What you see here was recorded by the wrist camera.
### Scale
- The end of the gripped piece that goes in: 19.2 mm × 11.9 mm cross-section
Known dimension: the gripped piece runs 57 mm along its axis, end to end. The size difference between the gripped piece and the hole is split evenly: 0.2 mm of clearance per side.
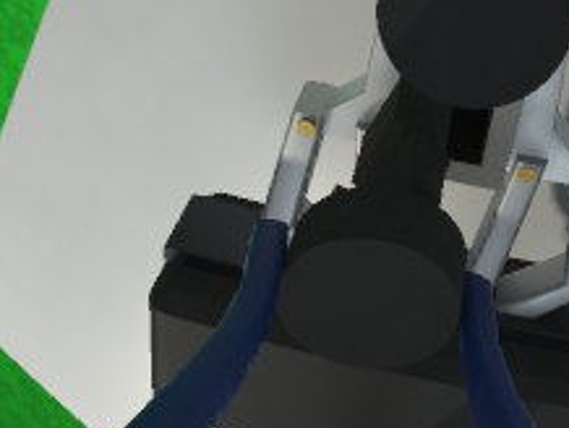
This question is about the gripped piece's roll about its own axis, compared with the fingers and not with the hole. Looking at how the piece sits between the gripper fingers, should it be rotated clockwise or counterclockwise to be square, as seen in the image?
Counterclockwise

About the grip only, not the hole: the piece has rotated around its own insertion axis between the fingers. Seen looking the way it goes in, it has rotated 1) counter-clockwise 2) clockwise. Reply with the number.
2

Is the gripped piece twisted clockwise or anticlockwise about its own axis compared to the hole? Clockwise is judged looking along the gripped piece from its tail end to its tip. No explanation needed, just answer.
Clockwise

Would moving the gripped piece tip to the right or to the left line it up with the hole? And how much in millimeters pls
10.7 mm right

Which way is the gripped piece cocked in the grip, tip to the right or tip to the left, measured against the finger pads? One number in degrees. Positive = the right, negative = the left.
+5

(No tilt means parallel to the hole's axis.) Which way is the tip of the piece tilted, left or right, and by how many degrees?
Left, 3 degrees

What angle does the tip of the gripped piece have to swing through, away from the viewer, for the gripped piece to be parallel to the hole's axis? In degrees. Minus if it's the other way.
+4

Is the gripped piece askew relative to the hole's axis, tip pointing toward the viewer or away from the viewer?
Toward

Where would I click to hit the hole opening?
(458, 121)

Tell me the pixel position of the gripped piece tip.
(409, 112)

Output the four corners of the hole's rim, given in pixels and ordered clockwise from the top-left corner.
(437, 76), (495, 88), (479, 163), (423, 152)

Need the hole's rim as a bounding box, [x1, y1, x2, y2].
[423, 76, 495, 163]

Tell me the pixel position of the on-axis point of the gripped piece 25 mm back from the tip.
(392, 188)

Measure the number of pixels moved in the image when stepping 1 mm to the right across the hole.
4.7

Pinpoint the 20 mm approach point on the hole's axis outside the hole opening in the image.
(445, 174)

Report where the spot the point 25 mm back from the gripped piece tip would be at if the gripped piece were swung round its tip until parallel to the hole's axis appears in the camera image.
(387, 180)

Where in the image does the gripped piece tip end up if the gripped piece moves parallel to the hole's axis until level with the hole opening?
(409, 110)
